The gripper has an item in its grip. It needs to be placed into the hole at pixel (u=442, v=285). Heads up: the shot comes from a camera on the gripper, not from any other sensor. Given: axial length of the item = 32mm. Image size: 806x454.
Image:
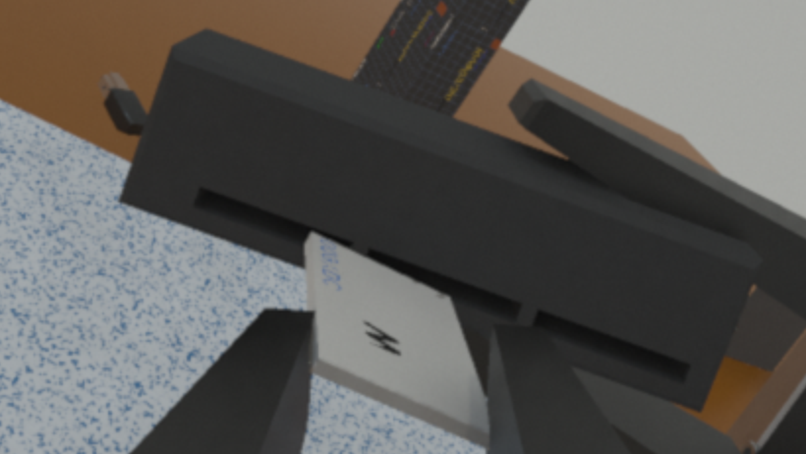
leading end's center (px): (378, 270)
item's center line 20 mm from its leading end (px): (394, 346)
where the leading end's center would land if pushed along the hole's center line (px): (380, 260)
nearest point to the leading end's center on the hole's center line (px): (442, 296)
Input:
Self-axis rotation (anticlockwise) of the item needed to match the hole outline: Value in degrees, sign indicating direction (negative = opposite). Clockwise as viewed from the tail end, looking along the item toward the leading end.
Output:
+10
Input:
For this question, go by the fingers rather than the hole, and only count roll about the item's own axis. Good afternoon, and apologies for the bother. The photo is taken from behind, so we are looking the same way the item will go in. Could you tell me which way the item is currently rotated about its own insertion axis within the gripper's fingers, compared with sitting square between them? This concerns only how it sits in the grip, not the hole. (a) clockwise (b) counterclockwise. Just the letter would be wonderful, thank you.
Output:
a
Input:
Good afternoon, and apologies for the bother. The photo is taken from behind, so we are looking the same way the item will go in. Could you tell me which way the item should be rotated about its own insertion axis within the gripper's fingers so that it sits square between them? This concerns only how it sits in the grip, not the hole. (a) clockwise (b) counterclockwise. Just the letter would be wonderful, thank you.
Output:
b
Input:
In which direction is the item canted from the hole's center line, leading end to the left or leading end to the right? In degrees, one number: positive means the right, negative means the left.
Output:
-11
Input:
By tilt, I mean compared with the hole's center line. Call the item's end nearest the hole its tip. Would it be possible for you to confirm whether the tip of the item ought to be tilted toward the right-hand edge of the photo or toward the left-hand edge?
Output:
It ought to be tilted toward the right-hand edge.
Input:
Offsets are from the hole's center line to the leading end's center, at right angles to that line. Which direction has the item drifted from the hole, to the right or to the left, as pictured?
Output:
It has drifted to the left.
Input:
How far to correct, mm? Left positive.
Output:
-9.9 mm
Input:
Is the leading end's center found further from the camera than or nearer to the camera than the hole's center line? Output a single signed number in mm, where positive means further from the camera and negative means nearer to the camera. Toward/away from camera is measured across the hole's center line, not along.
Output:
-3.0
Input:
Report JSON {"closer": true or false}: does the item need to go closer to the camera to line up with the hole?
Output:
{"closer": false}
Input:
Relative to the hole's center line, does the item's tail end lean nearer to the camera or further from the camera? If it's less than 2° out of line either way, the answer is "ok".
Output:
further
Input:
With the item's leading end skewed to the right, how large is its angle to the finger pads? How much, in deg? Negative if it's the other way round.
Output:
-10
